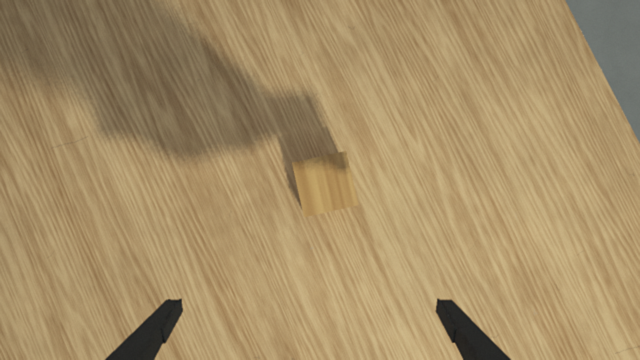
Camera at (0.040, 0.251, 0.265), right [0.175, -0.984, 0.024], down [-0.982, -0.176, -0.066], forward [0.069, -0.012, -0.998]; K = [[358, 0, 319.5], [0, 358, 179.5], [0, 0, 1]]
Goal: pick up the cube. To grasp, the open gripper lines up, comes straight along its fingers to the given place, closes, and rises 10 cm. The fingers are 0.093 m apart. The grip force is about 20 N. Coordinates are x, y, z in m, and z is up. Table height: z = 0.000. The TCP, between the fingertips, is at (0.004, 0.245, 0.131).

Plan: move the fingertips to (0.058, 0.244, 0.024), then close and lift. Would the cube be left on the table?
No.

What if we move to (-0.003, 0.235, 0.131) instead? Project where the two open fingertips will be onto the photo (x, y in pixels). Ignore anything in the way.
(206, 328) and (460, 327)

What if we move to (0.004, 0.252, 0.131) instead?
(163, 301) and (417, 301)

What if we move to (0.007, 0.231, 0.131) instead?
(223, 301) and (475, 301)
